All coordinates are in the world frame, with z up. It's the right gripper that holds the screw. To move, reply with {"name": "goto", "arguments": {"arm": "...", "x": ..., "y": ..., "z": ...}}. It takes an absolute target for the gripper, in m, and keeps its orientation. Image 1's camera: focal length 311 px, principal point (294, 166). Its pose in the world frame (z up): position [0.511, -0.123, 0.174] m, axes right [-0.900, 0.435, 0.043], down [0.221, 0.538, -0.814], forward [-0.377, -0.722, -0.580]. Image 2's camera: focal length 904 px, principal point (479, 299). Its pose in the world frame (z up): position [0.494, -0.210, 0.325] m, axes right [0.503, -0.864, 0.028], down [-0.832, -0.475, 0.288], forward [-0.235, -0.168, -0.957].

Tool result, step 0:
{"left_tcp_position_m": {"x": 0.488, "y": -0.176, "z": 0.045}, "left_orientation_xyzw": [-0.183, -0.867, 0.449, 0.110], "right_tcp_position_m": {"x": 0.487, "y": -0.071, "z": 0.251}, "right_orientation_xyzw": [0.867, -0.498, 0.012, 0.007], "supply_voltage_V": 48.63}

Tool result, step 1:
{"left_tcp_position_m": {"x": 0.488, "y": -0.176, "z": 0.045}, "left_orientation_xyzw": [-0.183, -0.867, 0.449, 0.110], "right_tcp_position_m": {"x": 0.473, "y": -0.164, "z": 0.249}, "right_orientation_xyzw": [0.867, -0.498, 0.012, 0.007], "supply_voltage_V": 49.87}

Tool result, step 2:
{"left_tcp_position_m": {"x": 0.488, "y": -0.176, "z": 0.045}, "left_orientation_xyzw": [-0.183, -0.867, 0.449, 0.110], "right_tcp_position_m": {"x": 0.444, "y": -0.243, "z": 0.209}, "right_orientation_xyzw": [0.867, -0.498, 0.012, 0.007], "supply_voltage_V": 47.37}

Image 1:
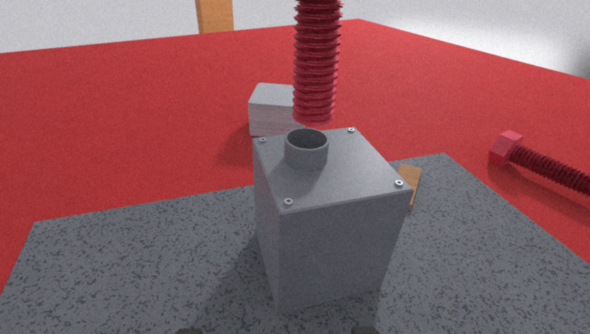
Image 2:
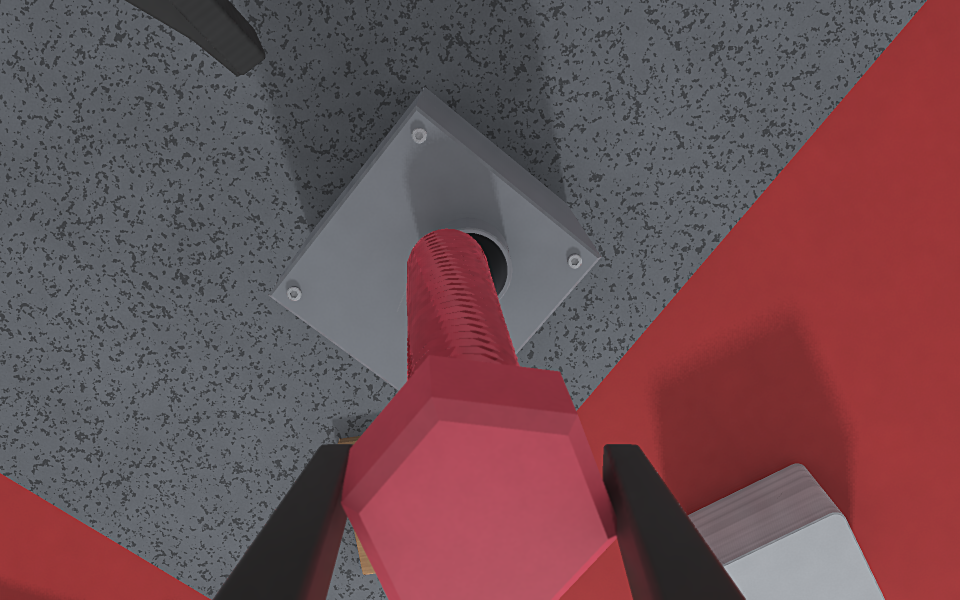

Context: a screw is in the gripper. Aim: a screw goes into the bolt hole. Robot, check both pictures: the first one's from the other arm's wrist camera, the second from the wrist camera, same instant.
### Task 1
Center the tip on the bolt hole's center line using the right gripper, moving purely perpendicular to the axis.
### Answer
{"name": "goto", "arguments": {"arm": "right", "x": 0.442, "y": -0.251, "z": 0.209}}

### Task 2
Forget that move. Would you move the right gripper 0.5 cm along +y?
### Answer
{"name": "goto", "arguments": {"arm": "right", "x": 0.444, "y": -0.238, "z": 0.209}}

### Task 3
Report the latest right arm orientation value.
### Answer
[0.867, -0.498, 0.012, 0.007]
